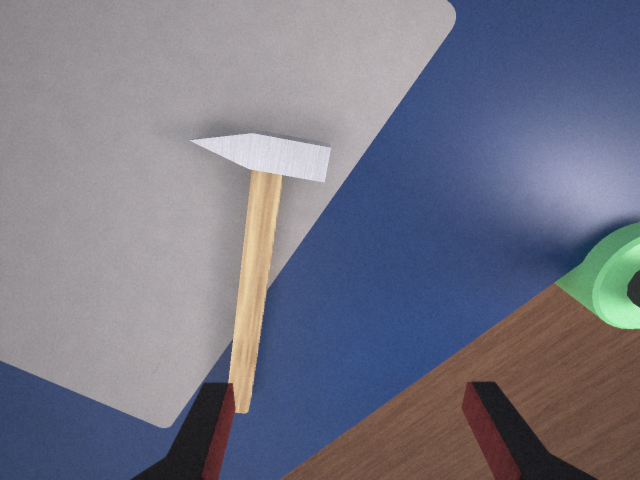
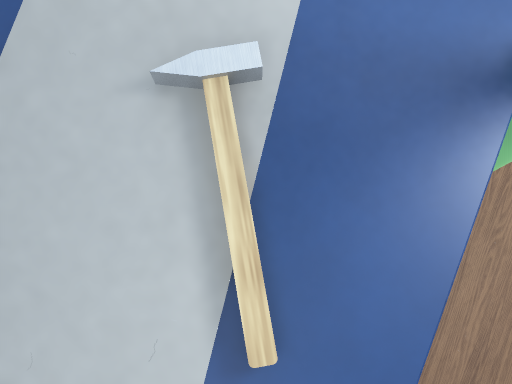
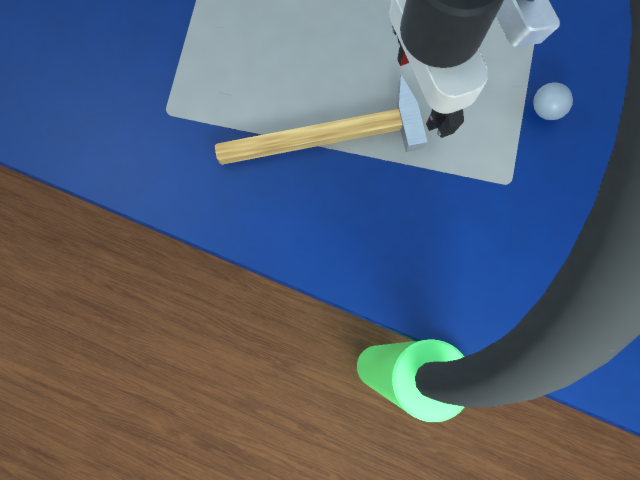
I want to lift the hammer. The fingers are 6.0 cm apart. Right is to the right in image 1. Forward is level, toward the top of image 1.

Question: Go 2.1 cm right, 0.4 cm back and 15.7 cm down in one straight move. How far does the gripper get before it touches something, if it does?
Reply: All the way
